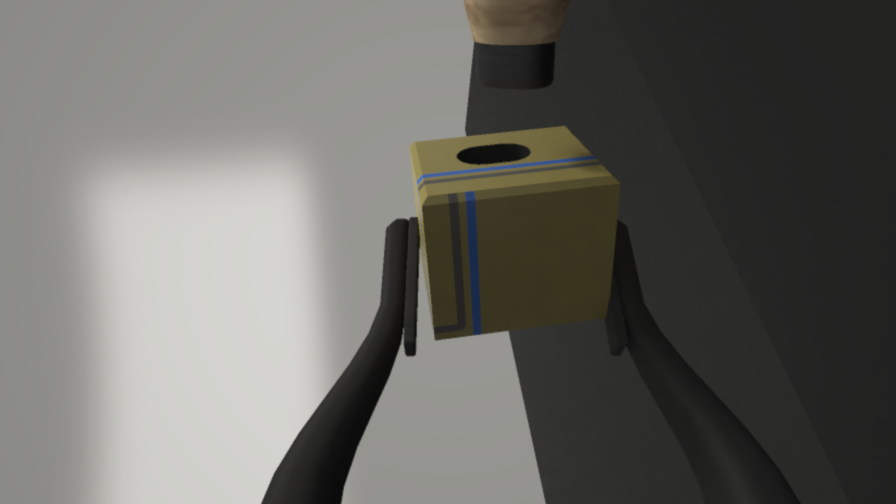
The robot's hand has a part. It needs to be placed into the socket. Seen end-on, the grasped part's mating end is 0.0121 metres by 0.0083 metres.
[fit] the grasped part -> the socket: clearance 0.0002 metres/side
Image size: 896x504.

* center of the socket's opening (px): [493, 153]
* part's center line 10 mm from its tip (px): [515, 14]
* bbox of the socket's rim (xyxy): [456, 143, 530, 164]
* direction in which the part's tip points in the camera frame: [0.03, 0.89, 0.46]
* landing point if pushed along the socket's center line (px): [515, 151]
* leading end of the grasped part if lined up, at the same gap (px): [491, 85]
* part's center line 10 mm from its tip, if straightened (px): [514, 15]
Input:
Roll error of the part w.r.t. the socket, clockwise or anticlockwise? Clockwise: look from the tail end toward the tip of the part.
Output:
clockwise
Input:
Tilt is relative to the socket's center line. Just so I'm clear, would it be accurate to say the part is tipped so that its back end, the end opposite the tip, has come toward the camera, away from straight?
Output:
No
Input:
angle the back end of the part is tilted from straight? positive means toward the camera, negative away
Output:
-3°
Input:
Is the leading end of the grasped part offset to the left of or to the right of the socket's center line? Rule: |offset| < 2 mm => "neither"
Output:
right
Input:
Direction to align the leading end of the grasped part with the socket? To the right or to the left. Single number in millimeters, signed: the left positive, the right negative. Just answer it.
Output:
+4
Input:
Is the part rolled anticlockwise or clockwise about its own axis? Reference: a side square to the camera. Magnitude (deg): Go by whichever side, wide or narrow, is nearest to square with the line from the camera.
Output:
clockwise, 18 deg
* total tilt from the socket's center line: 3 deg
